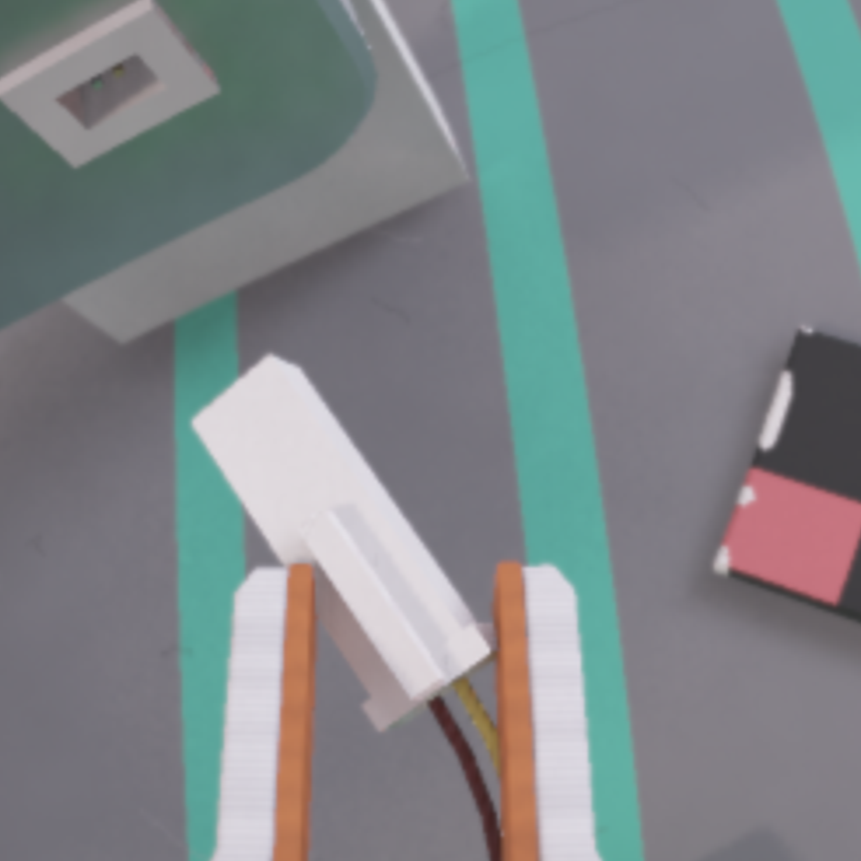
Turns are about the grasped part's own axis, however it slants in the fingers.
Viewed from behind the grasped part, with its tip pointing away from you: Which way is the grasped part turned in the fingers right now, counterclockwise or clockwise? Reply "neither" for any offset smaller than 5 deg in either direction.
Counterclockwise
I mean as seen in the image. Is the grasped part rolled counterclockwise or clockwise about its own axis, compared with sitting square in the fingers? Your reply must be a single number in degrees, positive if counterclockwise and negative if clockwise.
22
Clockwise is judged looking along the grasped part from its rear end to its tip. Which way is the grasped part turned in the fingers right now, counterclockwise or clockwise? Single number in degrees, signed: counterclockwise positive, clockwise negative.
22
